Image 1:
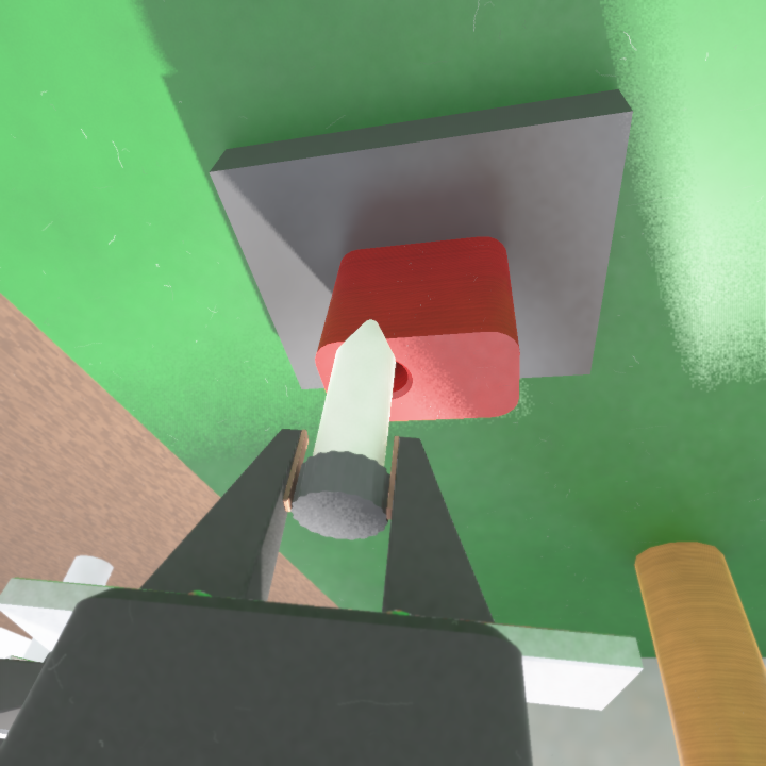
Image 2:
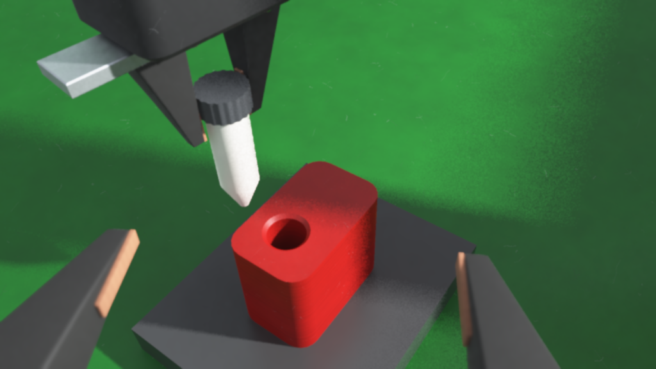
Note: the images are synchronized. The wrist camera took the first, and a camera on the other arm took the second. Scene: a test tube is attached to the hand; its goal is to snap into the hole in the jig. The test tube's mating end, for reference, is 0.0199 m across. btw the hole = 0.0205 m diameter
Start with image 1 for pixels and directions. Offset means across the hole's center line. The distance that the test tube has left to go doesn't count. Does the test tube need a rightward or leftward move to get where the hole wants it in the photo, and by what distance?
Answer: Rightward, 6.8 mm

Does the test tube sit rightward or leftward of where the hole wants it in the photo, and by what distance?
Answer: Leftward, 6.8 mm

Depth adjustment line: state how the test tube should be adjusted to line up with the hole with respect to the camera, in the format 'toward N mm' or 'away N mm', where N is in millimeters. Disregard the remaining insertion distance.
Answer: away 28.5 mm

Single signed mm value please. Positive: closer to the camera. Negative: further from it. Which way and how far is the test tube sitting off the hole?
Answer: 28.5

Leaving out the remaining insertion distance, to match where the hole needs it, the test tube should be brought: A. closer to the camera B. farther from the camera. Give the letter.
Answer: B
